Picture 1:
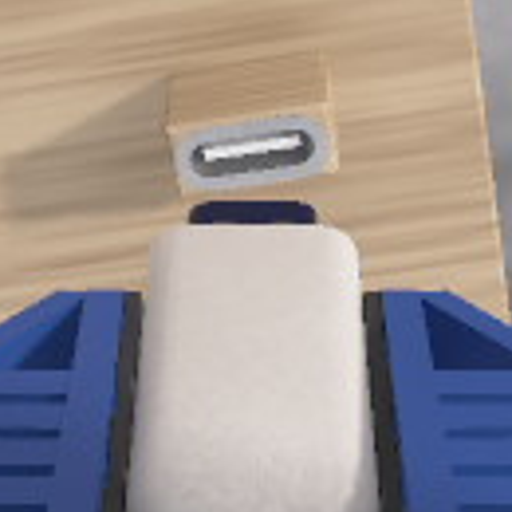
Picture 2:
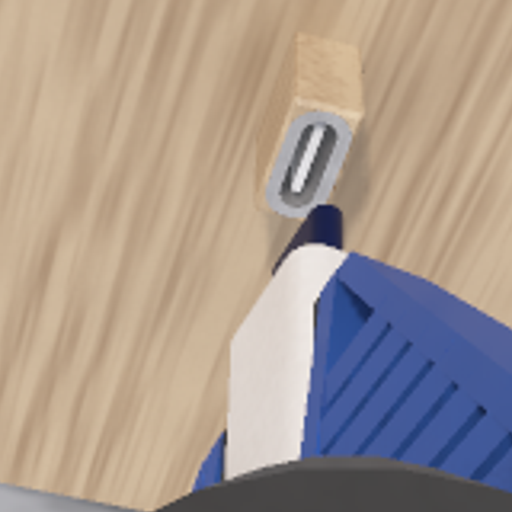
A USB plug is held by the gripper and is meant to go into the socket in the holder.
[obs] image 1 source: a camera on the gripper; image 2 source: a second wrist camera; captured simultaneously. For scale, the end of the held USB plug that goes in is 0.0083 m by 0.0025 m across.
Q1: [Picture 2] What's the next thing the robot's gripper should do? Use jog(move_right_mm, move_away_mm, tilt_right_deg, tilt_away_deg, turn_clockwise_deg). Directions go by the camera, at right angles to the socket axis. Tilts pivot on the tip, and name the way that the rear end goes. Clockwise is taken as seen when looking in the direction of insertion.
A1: jog(0.0, 0.1, 0, 0, -10)
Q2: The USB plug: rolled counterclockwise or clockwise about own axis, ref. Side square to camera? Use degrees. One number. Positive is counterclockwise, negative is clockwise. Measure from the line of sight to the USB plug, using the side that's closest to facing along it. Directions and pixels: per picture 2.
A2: -26.7
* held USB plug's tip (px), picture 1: (252,216)
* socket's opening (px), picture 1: (252,153)
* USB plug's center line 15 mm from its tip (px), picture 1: (252,344)
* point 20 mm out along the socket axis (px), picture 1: (251,308)
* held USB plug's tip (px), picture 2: (307,242)
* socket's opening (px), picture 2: (307,165)
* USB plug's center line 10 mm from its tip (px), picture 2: (307,340)
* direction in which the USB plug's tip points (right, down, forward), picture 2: [0.00, -0.72, 0.70]
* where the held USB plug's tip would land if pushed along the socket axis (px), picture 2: (307,164)
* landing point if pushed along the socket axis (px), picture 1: (252,152)
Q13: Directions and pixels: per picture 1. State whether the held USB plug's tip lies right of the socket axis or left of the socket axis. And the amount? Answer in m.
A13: 0.000 m
